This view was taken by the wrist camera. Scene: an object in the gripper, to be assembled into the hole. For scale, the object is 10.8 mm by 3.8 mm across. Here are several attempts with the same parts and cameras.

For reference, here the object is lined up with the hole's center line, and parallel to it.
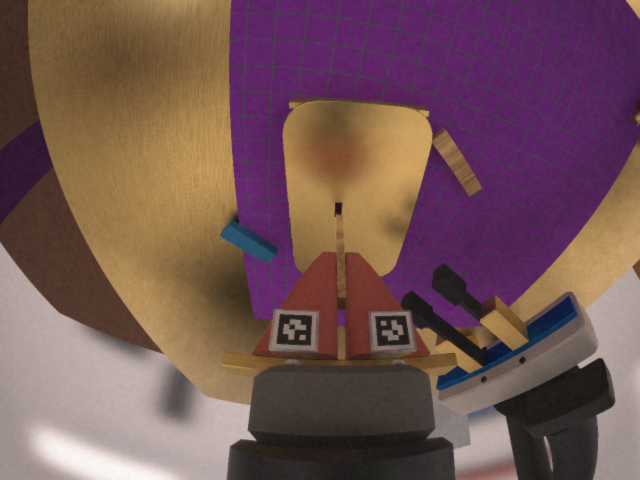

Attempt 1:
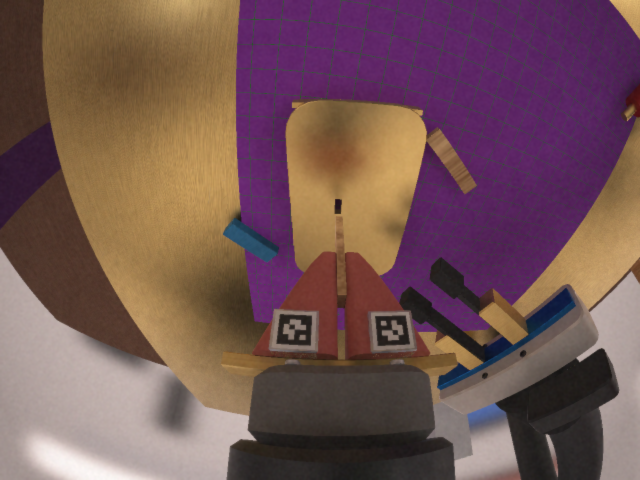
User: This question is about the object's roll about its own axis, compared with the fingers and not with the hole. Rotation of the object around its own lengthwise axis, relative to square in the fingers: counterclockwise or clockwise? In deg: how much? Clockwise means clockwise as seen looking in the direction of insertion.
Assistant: 0°
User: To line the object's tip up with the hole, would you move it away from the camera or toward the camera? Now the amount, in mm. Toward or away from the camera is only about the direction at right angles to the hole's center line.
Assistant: away, 0.1 mm
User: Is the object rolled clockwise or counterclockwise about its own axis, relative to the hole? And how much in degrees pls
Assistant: 0°
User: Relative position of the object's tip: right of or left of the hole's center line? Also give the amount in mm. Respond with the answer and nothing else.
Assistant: left, 0.1 mm
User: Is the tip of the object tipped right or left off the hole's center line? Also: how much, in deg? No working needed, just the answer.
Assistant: 0°

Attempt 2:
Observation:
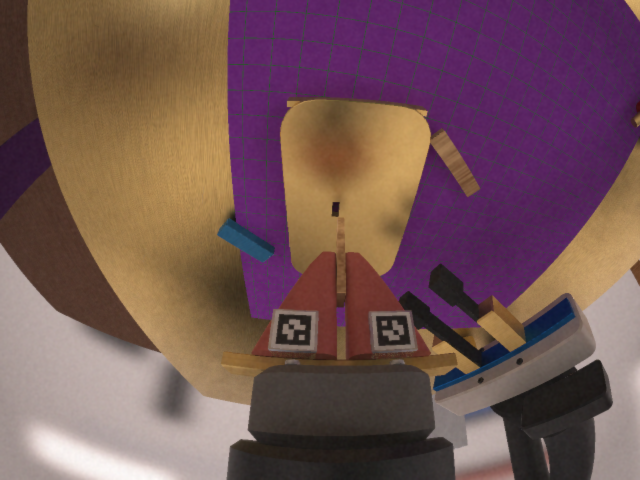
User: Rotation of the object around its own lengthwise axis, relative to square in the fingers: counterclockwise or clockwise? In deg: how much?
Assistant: 0°
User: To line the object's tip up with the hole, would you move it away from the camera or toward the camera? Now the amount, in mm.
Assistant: toward, 3.1 mm
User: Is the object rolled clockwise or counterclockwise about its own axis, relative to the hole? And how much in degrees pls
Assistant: counterclockwise, 1°
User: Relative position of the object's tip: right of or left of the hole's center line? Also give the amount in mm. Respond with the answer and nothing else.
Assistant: right, 2.4 mm
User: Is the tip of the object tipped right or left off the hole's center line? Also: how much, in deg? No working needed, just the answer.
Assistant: right, 1°

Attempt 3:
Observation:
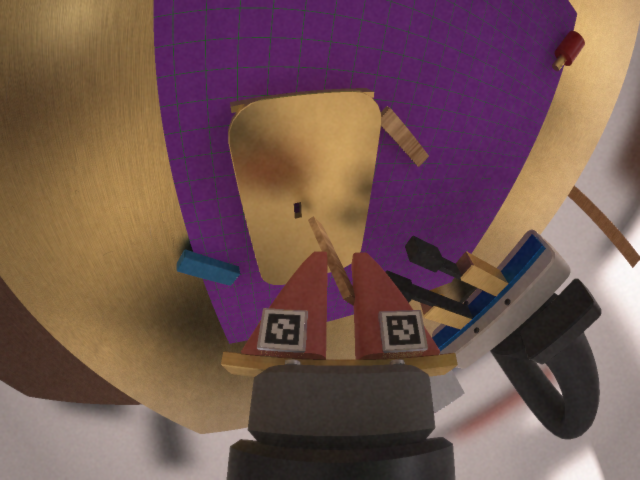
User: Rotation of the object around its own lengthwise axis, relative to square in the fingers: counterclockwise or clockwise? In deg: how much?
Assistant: counterclockwise, 31°
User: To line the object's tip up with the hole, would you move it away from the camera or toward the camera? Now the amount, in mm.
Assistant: toward, 6.5 mm
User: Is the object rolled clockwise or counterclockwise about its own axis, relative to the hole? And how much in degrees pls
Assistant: counterclockwise, 31°
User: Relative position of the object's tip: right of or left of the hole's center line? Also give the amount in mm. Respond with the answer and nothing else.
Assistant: right, 6.0 mm
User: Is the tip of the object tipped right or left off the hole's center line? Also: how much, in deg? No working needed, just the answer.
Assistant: right, 1°

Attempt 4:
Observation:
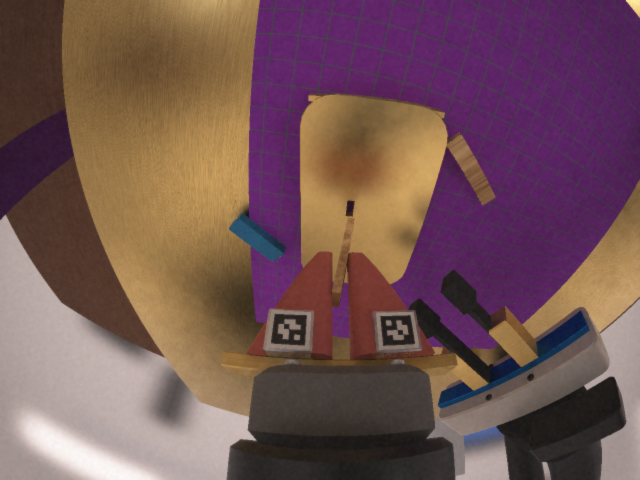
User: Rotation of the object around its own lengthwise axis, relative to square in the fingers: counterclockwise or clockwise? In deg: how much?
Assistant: 0°
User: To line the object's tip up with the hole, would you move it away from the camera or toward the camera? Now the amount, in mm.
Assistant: toward, 4.8 mm
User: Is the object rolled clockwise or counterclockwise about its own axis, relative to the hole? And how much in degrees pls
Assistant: counterclockwise, 1°
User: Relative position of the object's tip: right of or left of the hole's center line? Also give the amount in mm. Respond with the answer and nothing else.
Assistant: right, 0.4 mm
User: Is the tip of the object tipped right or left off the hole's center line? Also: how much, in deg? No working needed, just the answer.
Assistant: right, 5°

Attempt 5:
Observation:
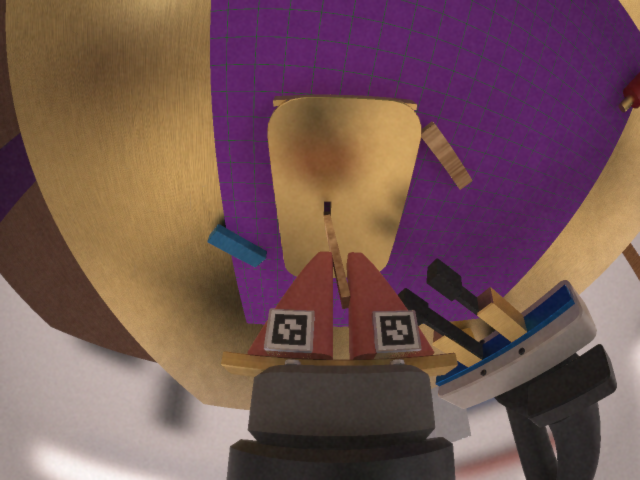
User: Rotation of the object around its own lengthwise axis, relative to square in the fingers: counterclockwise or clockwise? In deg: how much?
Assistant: counterclockwise, 6°
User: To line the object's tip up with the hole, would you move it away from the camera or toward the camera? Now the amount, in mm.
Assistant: toward, 2.7 mm
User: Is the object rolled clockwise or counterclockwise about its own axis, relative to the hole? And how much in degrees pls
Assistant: counterclockwise, 6°
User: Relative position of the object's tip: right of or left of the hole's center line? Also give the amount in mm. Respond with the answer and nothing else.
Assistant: left, 0.6 mm
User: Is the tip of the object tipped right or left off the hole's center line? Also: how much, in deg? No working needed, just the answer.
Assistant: left, 6°

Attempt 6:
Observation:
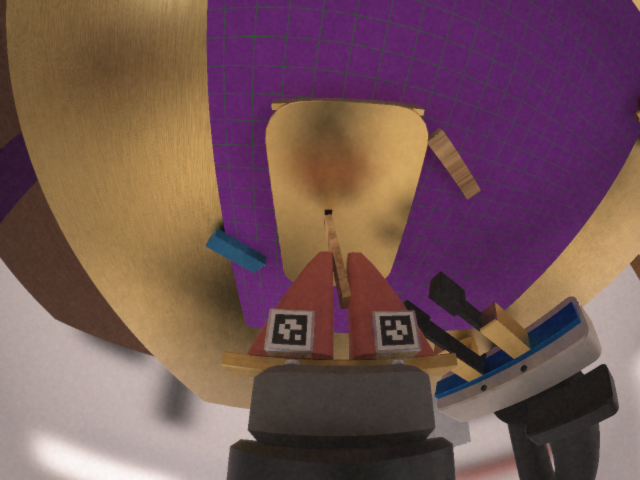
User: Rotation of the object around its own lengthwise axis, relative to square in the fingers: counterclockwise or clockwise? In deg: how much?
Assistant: 0°
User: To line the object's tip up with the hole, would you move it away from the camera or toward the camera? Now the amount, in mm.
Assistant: toward, 2.8 mm
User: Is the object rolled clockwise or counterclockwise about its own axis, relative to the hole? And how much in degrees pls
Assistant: 0°
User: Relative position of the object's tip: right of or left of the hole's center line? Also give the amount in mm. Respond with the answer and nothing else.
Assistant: left, 0.3 mm
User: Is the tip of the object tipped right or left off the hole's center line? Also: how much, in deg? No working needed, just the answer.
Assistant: left, 8°

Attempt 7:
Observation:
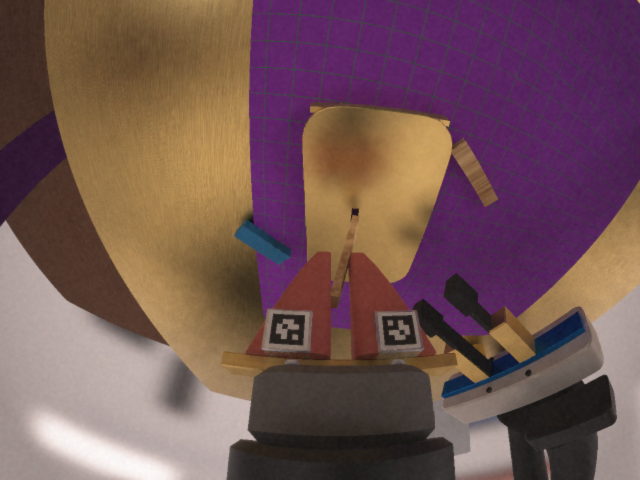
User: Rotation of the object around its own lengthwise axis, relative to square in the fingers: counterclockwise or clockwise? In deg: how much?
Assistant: 0°
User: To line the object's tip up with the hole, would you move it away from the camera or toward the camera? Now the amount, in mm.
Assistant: away, 2.2 mm
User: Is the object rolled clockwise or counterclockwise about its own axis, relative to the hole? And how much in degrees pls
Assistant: 0°
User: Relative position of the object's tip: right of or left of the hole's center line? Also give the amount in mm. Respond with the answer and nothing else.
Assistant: right, 0.3 mm
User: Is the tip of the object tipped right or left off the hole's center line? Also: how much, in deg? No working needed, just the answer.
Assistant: right, 11°
